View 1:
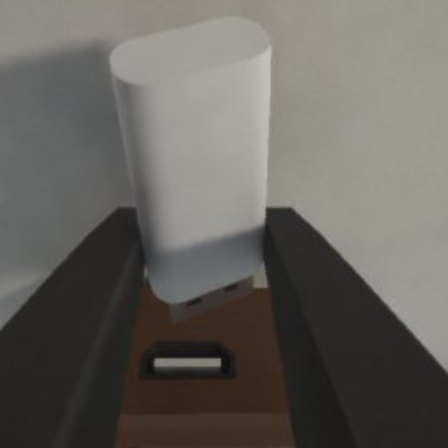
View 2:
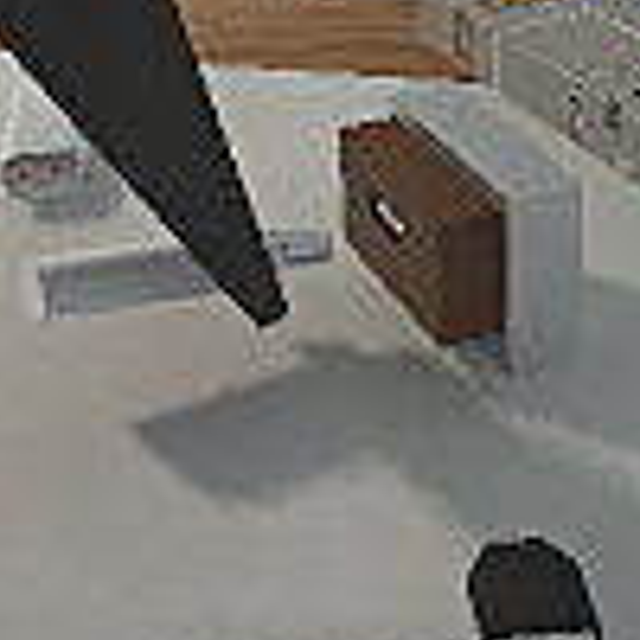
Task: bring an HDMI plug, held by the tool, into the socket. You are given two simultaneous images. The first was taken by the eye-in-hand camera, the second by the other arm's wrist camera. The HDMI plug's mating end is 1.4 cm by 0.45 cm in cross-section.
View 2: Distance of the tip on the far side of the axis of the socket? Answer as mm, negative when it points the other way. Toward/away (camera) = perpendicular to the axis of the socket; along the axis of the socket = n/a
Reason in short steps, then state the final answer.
View 2: tip at (318, 245), socket at (385, 218)
View 1: tip at (208, 297), socket at (187, 359)
Let g be the gap along the axis, d the offset away from view 2's camera, and s the offset downward in view 2
s ≈ 1.9 mm
In view 2 it looks 11.8 mm out along the axis: 0.95 g + 0.33 d = 11.8
In view 1 it looks 4.0 mm across the axis (right is positive): 0.91 d - 0.41 s = 4.0
Solving: g = 10.6 mm, d = 5.3 mm
Answer: 5.3
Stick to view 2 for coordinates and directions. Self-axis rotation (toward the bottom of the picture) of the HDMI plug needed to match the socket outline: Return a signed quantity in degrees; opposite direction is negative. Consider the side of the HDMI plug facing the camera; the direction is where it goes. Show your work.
Across its tip, its midline runs from (317, 231) to (320, 258)
Matched to the socket, that would run from (318, 232) to (318, 257)
So it's rolled about 21° toward the top of the picture
Answer: 21
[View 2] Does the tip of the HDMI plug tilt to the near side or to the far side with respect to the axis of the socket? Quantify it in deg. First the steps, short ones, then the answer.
If it were straight, the HDMI plug would be seen about 73° from end-on
It's seen about 69° from end-on
Its back end leans 73 - 69 = 4° to the near side, so its tip points to the far side
Answer: 4° to the far side
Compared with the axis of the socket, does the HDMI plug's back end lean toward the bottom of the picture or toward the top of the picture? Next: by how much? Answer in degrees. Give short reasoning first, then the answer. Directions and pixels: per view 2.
Tip at (318, 245)
30 mm back along its center line: (147, 272)
If it were straight, that would be at (147, 284)
The difference has a component of 11.0 px toward the top of the picture
At about 6.13 px/mm, that's 11.0 / 6.13 = 1.8 mm
Its back end leans asin(1.8 / 30) = 3° that way, so its tip points toward the bottom of the picture
Answer: 3° up
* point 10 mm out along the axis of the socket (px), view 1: (185, 323)
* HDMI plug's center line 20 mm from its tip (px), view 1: (203, 220)
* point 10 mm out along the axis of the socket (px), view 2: (328, 231)
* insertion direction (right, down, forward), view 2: [0.95, -0.22, 0.21]
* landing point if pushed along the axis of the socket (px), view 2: (377, 231)
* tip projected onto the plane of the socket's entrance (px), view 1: (209, 335)
